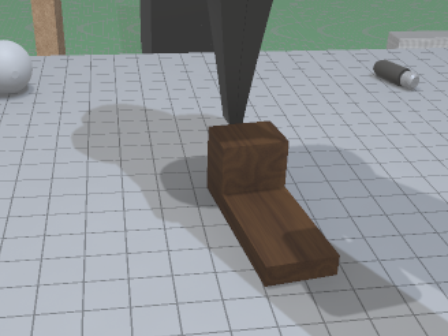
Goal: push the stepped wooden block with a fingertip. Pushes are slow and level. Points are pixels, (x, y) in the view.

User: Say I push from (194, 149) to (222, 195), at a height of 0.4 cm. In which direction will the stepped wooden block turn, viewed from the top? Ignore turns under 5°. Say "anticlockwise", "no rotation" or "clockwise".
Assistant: anticlockwise
